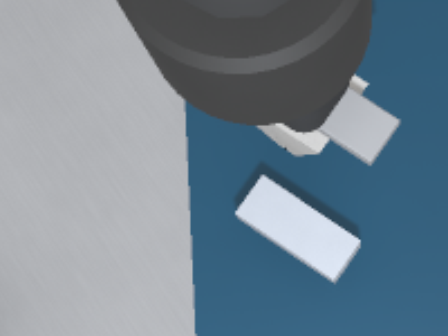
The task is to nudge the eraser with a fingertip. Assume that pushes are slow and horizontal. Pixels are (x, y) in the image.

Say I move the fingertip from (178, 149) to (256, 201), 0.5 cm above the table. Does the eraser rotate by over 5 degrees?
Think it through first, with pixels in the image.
In the image, it goes mostly right.
The center of mass is at (298, 229).
The push's line passes through the center of mass.
Pushing right, through the center of mass, slides it with almost no turn.
Answer: No.
